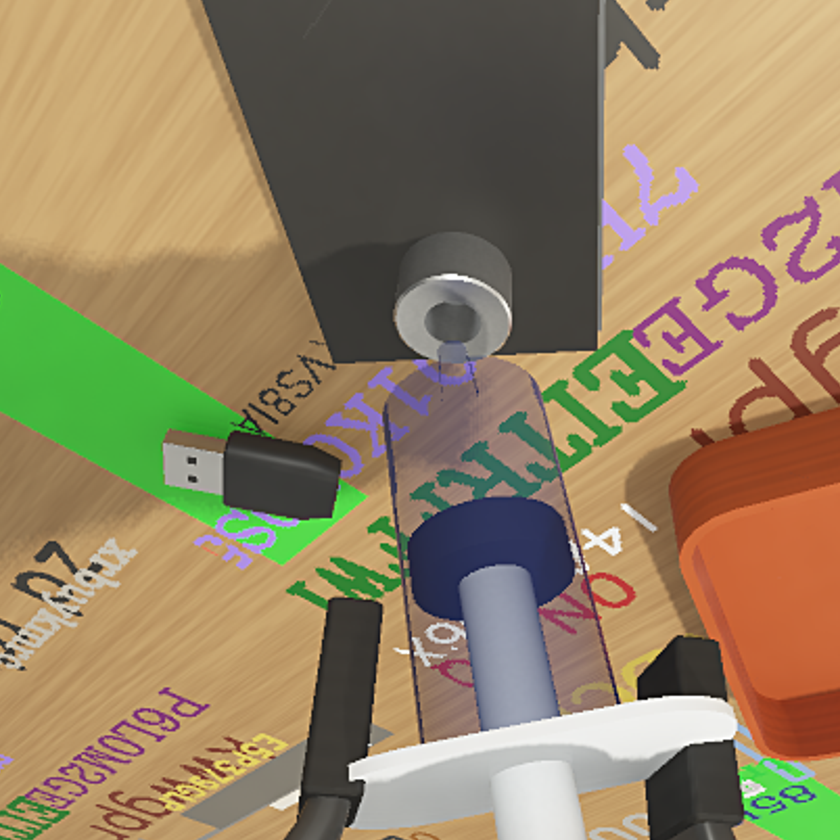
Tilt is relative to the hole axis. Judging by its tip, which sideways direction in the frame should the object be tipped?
Right
